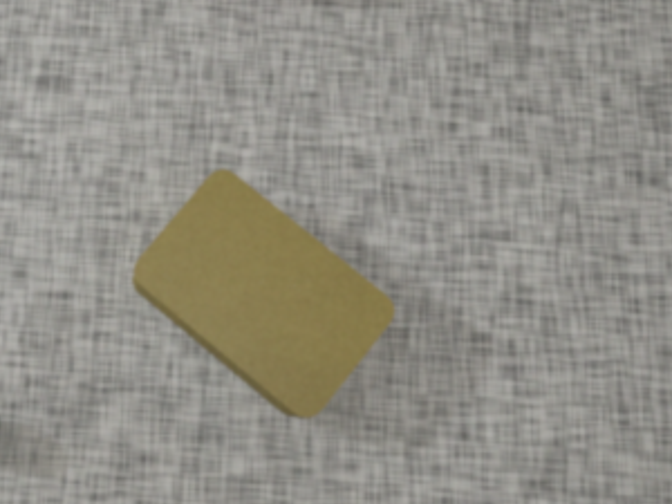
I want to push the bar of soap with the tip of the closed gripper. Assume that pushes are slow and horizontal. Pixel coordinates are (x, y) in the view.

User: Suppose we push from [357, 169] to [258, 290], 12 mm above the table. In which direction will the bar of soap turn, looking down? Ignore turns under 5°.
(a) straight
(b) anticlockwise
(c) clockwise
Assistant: a
